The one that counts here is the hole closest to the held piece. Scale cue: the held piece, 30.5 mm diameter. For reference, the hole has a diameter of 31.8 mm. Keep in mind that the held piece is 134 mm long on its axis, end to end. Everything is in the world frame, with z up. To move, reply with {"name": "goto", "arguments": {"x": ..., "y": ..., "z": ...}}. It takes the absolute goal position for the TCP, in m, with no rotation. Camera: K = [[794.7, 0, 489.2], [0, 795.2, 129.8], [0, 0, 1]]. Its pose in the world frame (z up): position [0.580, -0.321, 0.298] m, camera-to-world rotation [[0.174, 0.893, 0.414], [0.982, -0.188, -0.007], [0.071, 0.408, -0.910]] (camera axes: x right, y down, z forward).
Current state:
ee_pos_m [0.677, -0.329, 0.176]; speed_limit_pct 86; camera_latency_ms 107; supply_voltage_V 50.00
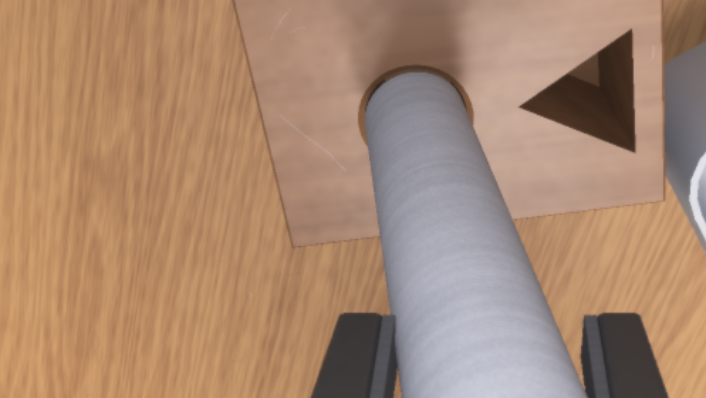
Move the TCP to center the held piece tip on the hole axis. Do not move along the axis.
{"name": "goto", "arguments": {"x": 0.679, "y": -0.329, "z": 0.176}}
